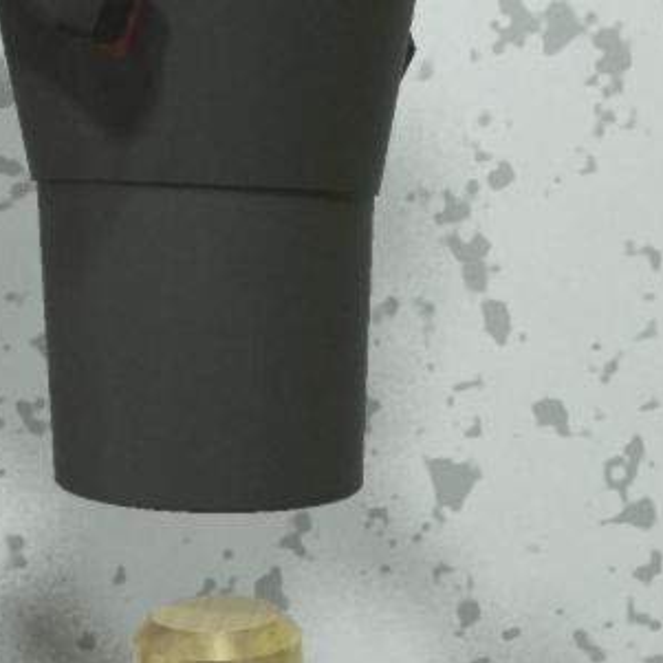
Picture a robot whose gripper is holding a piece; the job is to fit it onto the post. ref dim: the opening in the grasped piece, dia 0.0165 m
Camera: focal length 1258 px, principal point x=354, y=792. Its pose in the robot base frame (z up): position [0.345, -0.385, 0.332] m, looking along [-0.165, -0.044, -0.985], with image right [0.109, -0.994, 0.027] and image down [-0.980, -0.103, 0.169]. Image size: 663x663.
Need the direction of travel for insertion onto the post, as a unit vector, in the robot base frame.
[-0.96, -0.11, -0.27]
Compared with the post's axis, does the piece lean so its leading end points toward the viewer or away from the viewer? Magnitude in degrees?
0.4 deg toward
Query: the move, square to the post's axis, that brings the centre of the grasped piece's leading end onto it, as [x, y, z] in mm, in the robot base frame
[0.0, 0.0, 0.0]
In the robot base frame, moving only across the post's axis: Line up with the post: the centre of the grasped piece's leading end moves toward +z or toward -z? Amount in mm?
0.0 mm
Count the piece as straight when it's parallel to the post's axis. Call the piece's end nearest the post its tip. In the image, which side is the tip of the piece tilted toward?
Left
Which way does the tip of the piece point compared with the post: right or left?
Left
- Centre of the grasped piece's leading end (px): x=210, y=481
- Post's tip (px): x=216, y=612
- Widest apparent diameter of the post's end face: 129 px
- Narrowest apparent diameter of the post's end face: 38 px
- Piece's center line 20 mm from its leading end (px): x=208, y=237
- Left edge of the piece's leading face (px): x=55, y=478
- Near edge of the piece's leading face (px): x=212, y=514
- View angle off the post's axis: 73.2 deg
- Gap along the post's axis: 12.1 mm
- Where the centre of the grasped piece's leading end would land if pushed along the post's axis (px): x=216, y=612
